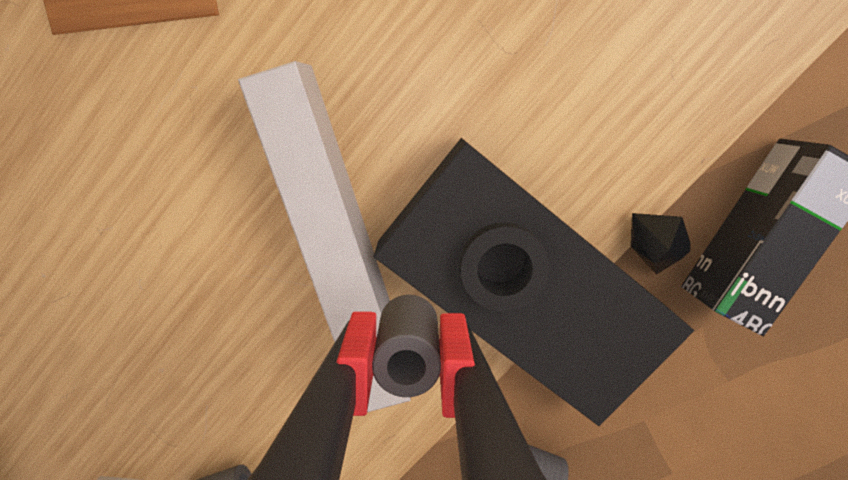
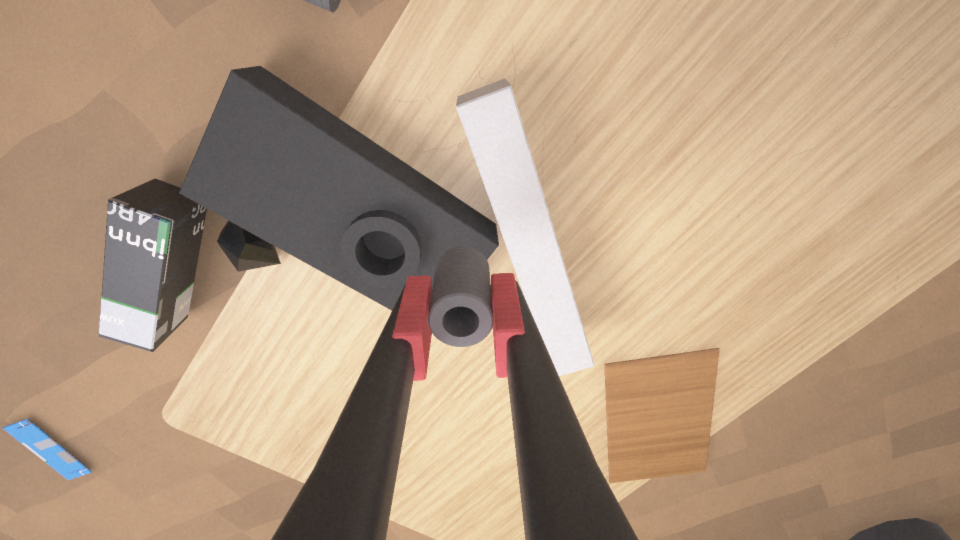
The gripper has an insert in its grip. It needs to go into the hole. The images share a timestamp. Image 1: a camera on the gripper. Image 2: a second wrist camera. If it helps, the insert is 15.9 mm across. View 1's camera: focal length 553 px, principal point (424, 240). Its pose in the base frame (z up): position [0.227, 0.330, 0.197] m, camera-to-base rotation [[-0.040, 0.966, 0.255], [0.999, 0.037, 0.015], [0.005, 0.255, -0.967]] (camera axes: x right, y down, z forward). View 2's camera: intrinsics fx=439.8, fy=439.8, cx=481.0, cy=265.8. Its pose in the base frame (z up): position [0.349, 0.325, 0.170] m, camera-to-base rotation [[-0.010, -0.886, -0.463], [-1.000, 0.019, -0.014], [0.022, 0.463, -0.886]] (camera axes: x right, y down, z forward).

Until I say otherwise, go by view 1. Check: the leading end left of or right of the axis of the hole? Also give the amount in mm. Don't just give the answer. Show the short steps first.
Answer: Leading end at (408, 321), hole at (505, 270)
Gap along the axis ≈ 27.4 mm
Pushed straight in, it lands at (410, 287)
Its miss has a component of 96.1 px left
Scale that way ≈ 3.11 px/mm
Offset = 96.1 / 3.11 = 30.9 mm
Final answer: 30.9 mm left
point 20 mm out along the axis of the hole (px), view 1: (515, 291)
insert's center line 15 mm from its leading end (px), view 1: (407, 345)
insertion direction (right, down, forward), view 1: [-0.01, -0.26, 0.97]
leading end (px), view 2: (462, 270)
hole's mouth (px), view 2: (380, 253)
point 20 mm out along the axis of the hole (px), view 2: (368, 281)
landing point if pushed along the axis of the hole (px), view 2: (463, 233)
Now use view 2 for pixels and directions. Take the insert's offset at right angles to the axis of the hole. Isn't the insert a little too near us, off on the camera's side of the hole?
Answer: Yes
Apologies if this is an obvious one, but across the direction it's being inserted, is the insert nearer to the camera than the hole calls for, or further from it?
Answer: nearer
